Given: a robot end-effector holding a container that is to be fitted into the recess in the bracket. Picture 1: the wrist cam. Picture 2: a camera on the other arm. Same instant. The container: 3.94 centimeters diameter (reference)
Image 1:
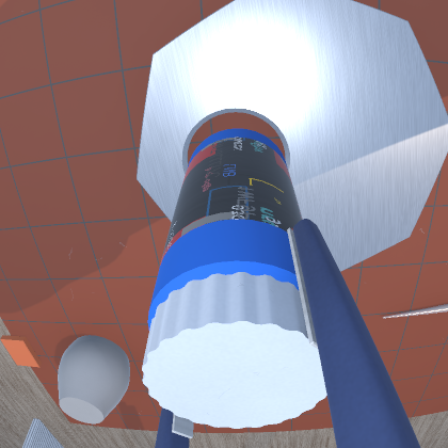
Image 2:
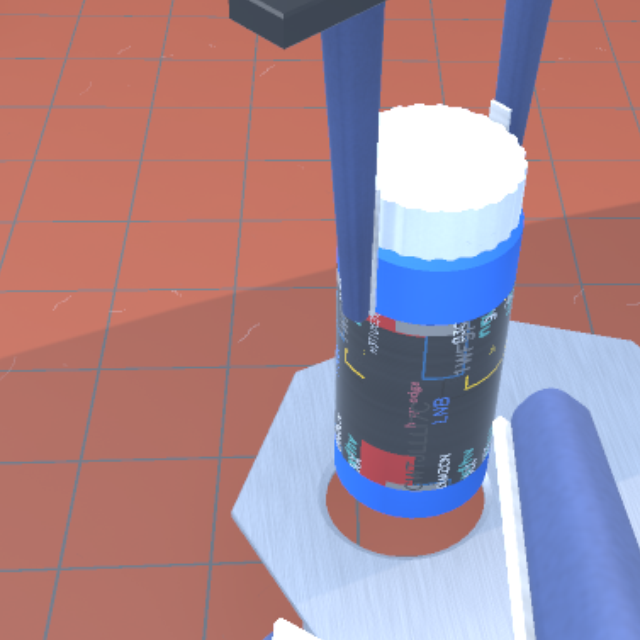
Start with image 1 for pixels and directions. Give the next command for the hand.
Swing the container's tail end 3° to the left and 3° toward the viewer, pivoting on its leading end. Move the container 1.3 mm to the left. Then slide it straight in.
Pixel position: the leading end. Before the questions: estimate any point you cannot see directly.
[237, 174]
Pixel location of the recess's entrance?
[235, 161]
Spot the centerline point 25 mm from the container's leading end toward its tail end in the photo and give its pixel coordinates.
[237, 204]
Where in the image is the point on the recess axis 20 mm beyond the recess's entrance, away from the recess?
[233, 178]
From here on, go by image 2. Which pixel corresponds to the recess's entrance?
[405, 492]
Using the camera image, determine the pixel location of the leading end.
[410, 463]
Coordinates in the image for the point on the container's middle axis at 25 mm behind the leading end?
[416, 396]
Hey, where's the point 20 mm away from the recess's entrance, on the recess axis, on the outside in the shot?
[406, 439]
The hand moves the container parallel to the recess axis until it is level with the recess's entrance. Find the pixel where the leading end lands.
[410, 495]
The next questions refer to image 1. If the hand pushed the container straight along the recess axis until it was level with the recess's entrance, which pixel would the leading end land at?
[238, 163]
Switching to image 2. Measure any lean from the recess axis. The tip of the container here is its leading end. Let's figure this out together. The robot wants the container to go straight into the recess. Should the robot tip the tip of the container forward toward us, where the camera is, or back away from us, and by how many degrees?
Forward toward us, 3 degrees.
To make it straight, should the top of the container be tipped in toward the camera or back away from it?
It should be tipped 3 degrees back away from the camera.
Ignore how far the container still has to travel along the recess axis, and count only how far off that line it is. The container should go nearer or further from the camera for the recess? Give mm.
Further, 1.1 mm.
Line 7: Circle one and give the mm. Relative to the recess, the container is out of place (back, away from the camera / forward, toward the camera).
Forward, toward the camera, 1.1 mm
